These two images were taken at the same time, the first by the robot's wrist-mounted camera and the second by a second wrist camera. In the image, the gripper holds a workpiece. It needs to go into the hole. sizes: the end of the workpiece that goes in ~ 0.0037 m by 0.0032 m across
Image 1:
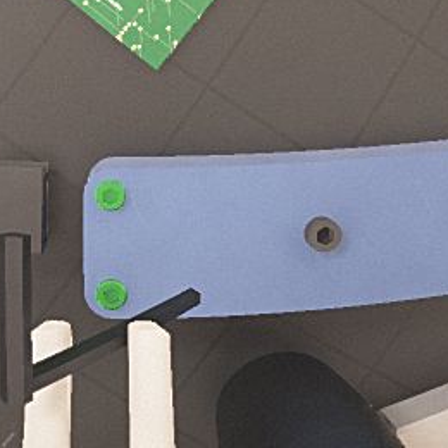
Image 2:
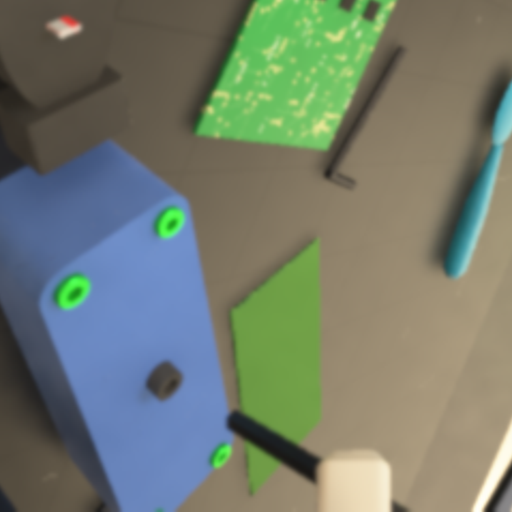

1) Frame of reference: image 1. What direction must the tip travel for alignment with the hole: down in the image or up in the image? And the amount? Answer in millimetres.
up, 4.1 mm
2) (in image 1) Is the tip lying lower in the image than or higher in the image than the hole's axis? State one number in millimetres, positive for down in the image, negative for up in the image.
4.1
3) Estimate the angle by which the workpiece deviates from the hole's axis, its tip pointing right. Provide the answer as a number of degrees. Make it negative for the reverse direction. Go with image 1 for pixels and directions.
27
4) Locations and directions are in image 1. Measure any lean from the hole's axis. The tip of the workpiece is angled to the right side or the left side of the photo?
It is angled to the right side.
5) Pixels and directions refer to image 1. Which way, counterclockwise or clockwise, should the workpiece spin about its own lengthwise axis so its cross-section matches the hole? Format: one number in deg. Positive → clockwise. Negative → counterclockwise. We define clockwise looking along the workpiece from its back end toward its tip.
0
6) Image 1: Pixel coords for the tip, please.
x=191, y=297
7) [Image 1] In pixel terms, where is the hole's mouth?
x=325, y=235
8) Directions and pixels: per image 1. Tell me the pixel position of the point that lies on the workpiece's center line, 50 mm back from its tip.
x=23, y=382
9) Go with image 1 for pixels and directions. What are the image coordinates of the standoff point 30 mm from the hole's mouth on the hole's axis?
x=366, y=263
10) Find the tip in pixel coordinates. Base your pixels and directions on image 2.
x=233, y=419
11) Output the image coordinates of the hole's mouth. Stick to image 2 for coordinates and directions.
x=170, y=386
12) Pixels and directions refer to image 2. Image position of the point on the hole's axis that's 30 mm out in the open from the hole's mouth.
x=261, y=481
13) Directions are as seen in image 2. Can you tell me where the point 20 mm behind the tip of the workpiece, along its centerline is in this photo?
x=305, y=463
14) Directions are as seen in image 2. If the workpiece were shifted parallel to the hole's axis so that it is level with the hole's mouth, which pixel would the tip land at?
x=132, y=318
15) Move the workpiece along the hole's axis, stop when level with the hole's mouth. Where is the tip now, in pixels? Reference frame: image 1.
x=179, y=262
